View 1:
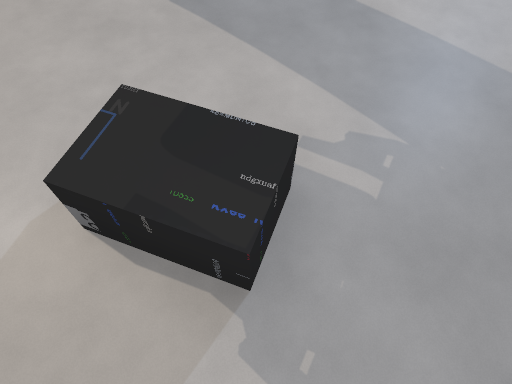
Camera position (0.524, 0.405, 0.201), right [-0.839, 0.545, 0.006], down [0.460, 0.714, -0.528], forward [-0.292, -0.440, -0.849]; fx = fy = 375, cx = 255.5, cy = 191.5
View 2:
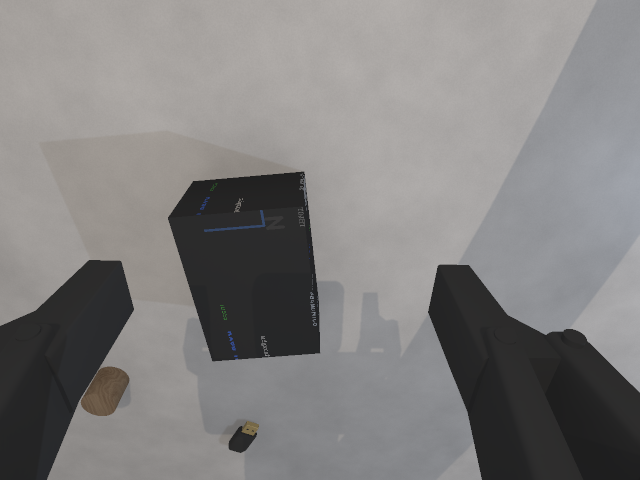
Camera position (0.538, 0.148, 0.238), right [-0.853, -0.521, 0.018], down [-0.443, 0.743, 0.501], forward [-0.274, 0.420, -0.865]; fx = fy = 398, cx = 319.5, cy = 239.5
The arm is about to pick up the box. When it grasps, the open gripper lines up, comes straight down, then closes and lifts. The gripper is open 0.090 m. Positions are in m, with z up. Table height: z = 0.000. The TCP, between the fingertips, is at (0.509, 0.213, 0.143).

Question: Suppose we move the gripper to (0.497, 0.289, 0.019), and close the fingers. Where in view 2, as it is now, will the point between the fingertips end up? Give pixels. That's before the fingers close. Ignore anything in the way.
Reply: (255, 260)

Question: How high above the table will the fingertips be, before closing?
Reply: 0.019 m

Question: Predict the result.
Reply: It's held firmly, and lifts cleanly.

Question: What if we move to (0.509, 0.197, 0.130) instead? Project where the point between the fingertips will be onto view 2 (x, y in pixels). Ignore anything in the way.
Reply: (311, 223)

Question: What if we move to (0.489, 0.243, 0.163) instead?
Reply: (288, 425)
